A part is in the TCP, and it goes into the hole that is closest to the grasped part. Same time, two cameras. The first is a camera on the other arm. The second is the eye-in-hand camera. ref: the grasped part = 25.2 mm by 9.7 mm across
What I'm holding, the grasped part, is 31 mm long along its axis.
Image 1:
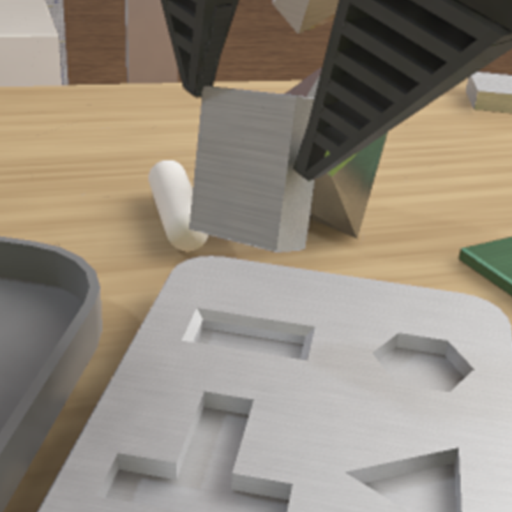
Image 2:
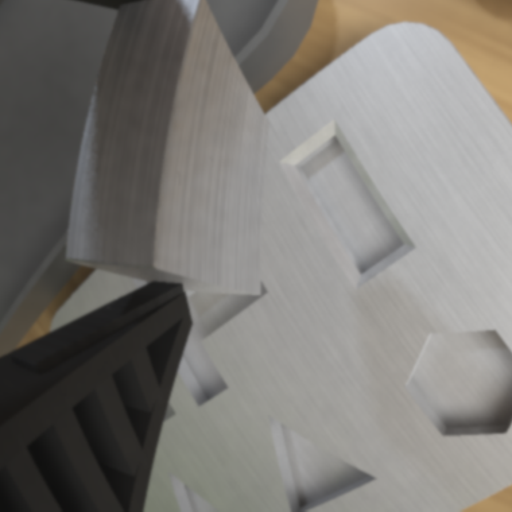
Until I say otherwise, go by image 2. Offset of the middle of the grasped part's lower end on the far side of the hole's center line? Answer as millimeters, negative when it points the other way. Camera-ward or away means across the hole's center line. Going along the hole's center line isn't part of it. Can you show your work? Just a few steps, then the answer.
Image 2: leading end at (231, 205), hole at (342, 203)
Image 1: leading end at (245, 239), hole at (250, 333)
Let g be the gap along the axis, d the offset away from image 2's camera, and s the offset downward in image 2
s ≈ 2.8 mm
In image 2 it looks 16.3 mm out along the axis: 0.38 g + 0.93 d - 0.04 s = 16.3
In image 1 it looks 20.3 mm out along the axis: 0.82 g - 0.38 d - 0.42 s = 20.3
Solving: g = 28.9 mm, d = 5.8 mm
Answer: 5.8
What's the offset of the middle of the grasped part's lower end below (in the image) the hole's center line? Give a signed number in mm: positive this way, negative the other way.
2.8
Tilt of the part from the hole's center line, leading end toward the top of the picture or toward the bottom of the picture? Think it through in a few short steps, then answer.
Leading end at (231, 205)
30 mm back along its center line: (132, 121)
If it were straight, that would be at (65, 181)
The difference has a component of 70.9 px toward the top of the picture
At about 11.2 px/mm, that's 70.9 / 11.2 = 6.3 mm
Its rear end leans asin(6.3 / 30) = 12° that way, so its leading end points toward the bottom of the picture
Answer: Down
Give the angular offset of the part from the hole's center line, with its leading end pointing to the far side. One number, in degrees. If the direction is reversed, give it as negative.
14
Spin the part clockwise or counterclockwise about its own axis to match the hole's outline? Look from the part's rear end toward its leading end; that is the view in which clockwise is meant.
Counterclockwise
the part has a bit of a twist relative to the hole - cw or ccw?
cw
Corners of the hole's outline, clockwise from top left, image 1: (202, 313), (306, 329), (300, 354), (192, 337)
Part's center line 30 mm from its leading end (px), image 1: (262, 97)
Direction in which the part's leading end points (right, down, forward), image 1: [-0.12, 0.96, 0.25]
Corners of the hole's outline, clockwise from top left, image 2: (290, 164), (331, 132), (401, 244), (357, 275)
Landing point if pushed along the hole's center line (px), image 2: (314, 213)
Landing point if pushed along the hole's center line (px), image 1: (238, 346)
